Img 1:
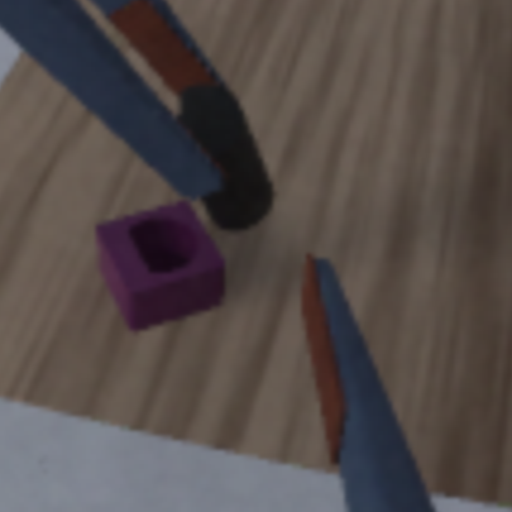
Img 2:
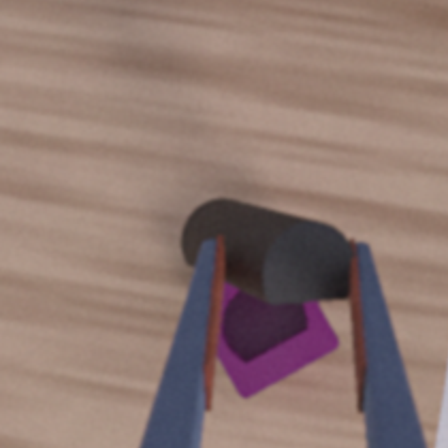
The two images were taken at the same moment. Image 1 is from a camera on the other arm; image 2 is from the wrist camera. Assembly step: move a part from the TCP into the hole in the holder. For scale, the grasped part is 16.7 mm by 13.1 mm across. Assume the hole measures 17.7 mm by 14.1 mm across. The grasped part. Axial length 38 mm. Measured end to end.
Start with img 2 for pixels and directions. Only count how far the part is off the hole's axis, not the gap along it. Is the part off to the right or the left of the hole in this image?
The left
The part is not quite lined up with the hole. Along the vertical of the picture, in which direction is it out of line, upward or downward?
Upward
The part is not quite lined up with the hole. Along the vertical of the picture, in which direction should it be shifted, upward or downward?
Downward
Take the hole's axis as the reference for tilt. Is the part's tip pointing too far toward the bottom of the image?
No
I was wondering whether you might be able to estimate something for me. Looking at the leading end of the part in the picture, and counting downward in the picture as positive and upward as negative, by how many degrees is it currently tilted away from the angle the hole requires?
-10°
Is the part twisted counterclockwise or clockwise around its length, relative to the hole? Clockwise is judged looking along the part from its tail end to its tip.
clockwise
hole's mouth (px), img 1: (159, 244)
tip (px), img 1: (237, 196)
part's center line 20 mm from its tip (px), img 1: (219, 159)
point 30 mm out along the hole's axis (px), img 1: (158, 142)
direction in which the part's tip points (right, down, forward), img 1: [0.29, 0.43, 0.85]
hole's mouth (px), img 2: (264, 324)
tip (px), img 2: (221, 240)
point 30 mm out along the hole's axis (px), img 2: (263, 330)
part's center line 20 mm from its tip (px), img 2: (263, 255)
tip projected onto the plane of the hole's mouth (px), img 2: (223, 242)
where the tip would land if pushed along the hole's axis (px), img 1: (235, 225)
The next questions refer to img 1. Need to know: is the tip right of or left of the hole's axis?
right
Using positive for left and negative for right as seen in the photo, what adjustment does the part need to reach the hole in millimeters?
+17.2 mm
